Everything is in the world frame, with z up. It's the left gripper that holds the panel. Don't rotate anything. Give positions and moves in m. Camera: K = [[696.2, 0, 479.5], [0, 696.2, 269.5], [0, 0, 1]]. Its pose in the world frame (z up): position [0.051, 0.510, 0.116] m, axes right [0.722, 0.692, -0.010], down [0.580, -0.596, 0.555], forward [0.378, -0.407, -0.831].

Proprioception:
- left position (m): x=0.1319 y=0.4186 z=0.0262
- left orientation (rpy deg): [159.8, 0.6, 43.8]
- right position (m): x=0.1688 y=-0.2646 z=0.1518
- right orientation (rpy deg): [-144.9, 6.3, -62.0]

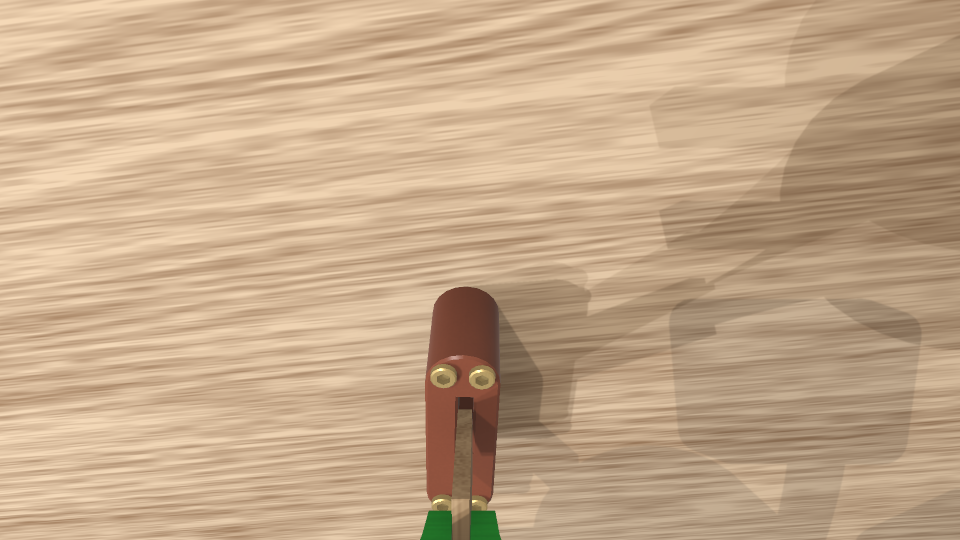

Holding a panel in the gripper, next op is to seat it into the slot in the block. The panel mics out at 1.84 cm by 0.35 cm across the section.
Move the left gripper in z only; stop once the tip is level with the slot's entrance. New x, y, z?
x=0.1319 y=0.4186 z=0.0229
